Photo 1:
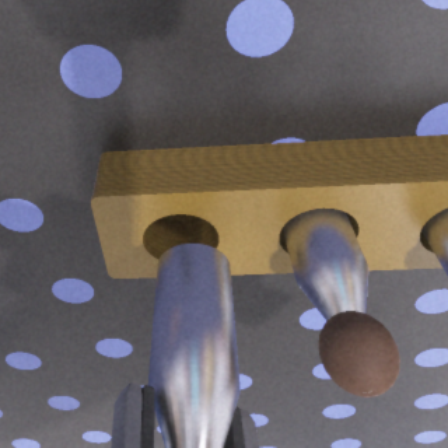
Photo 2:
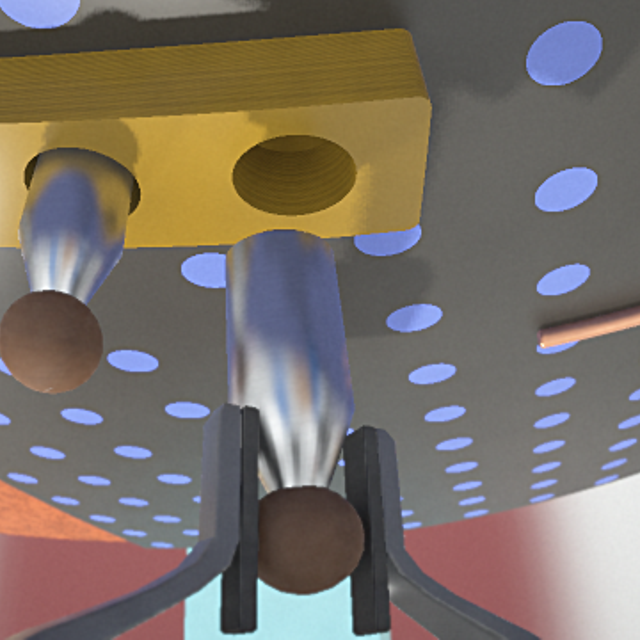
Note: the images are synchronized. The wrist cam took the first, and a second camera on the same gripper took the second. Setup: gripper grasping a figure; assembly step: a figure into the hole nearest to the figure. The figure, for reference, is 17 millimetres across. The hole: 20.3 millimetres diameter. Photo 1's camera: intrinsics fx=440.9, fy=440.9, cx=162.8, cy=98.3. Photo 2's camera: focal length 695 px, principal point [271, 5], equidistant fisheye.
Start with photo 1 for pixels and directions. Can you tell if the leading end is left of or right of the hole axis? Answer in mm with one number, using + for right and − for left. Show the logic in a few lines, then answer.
Leading end at [193, 265], hole at [180, 240]
Gap along the axis ≈ 11.8 mm
Pushed straight in, it lands at [192, 226]
Its miss has a component of 11.7 px right
Scale that way ≈ 3.84 px/mm
Offset = 11.7 / 3.84 = 3.0 mm
=> 3.0
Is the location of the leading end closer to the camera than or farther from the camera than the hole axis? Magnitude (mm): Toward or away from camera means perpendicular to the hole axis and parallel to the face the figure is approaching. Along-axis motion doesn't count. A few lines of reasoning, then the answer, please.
Photo 1: leading end at [193, 265], hole at [180, 240]
Photo 2: leading end at [279, 257], hole at [294, 177]
Let g be the gap along the axis, d the offset away from photo 1's camera, and s the offset to the right in photo 1
s ≈ 3.0 mm
In photo 1 it looks 5.7 mm out along the axis: 0.78 g + 0.62 d - 0.01 s = 5.7
In photo 2 it looks 12.6 mm out along the axis: 0.76 g - 0.65 d - 0.01 s = 12.6
Solving: g = 11.8 mm, d = -5.6 mm
=> 5.6 mm closer
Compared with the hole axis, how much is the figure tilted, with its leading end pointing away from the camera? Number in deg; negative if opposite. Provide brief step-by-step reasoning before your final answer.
If it were straight, the figure would be seen about 55° from end-on
It's seen about 53° from end-on
Its rear end leans 55 - 53 = 2° closer to the camera, so its leading end points farther from the camera
=> 2
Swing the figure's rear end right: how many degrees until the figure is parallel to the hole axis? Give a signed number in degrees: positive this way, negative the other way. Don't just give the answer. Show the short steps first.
Leading end at [193, 265]
30 mm back along its center line: [193, 410]
If it were straight, that would be at [200, 412]
The difference has a component of 6.4 px left
At about 5.63 px/mm, that's 6.4 / 5.63 = 1.1 mm
Its rear end leans asin(1.1 / 30) = 2° that way, so its leading end points right
=> 2
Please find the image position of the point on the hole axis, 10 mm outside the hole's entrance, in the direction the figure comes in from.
[181, 274]
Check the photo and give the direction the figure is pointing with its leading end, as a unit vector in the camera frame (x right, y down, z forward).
[0.06, -0.54, 0.84]
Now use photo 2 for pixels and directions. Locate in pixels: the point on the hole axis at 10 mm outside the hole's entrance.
[297, 227]
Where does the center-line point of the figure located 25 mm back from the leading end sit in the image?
[291, 405]
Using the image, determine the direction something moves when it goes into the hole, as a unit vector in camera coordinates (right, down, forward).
[-0.02, -0.58, 0.82]
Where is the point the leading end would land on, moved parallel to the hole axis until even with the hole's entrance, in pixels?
[277, 200]
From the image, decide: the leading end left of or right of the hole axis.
Left
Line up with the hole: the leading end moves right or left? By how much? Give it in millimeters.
3.0 mm right
